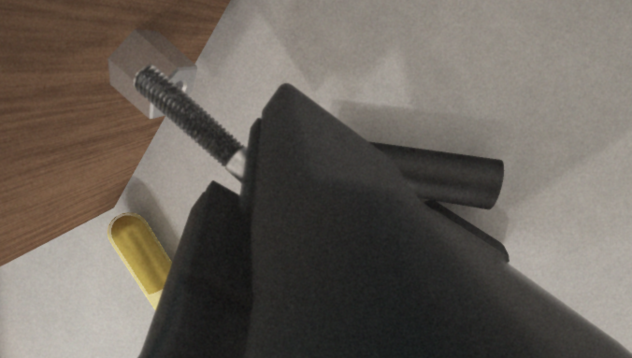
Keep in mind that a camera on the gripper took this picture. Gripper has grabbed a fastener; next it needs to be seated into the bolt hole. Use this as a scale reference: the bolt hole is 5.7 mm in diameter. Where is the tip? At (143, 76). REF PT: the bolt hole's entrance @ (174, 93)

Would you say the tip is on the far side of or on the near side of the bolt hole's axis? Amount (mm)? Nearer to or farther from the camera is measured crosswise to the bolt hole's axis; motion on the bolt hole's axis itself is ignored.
13.7 mm to the near side
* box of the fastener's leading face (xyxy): [132, 63, 155, 88]
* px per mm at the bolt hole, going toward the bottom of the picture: 5.1
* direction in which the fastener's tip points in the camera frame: [-0.75, -0.67, -0.03]
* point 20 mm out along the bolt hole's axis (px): (251, 162)
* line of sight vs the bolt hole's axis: 68 degrees
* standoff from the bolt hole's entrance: 0.1 mm
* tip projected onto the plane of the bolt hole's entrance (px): (143, 75)
